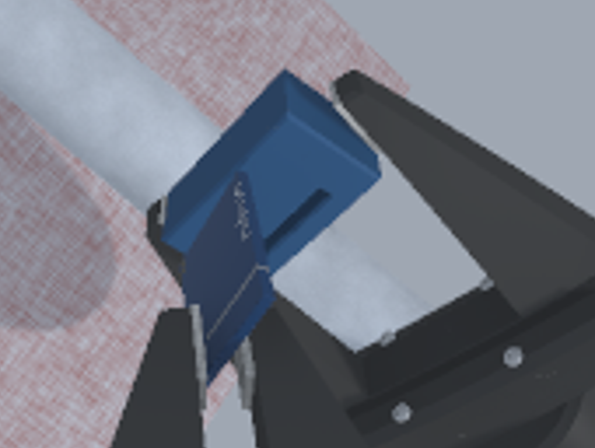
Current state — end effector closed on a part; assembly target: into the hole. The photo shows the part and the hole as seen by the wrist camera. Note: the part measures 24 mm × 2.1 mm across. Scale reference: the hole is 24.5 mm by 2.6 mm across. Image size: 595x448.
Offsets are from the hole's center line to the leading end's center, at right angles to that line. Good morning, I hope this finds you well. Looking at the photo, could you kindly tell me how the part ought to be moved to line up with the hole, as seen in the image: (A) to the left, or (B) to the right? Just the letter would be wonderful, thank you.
B
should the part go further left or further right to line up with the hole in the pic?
further right
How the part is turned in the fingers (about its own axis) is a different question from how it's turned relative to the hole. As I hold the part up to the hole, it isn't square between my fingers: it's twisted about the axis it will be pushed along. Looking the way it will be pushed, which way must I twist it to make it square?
Counterclockwise
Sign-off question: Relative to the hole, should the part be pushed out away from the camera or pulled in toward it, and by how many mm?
Out away from the camera, 11.1 mm
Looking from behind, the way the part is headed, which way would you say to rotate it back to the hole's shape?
Clockwise.
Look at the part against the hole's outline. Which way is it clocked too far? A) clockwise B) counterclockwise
B
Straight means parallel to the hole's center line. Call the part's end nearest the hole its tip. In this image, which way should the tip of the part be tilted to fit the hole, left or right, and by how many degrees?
Right, 8 degrees
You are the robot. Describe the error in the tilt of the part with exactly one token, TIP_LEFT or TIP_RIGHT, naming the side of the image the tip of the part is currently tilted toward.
TIP_LEFT
